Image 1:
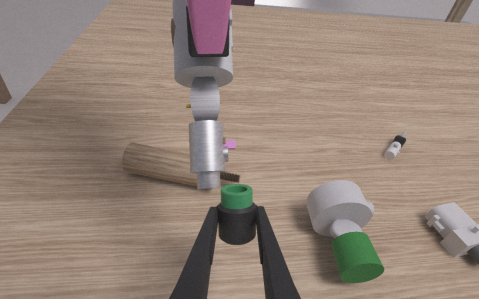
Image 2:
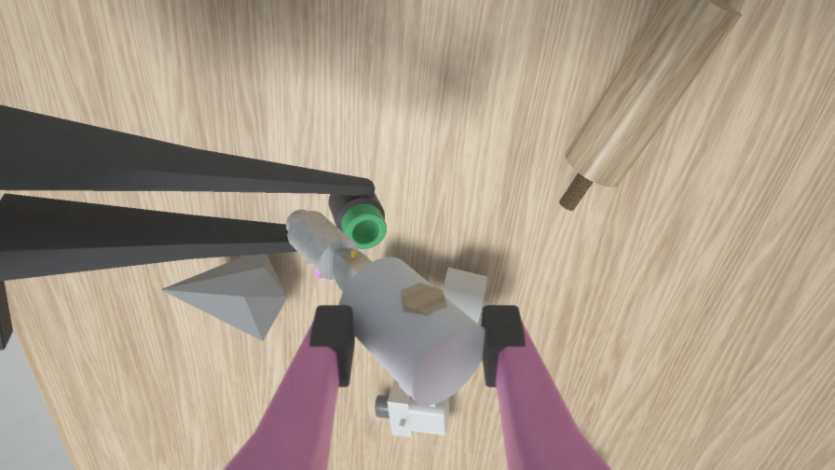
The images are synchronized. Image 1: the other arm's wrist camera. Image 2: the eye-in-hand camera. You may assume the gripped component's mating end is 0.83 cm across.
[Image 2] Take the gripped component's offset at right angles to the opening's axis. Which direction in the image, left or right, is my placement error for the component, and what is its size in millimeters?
Left, 19 mm
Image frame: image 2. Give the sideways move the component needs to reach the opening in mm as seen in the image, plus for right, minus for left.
+19 mm
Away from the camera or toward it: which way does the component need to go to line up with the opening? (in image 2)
away
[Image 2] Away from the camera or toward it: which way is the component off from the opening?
toward
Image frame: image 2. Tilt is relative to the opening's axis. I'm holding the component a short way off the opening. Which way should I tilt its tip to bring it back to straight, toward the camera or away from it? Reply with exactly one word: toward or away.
away
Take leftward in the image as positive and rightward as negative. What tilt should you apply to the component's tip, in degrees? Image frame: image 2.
-19°
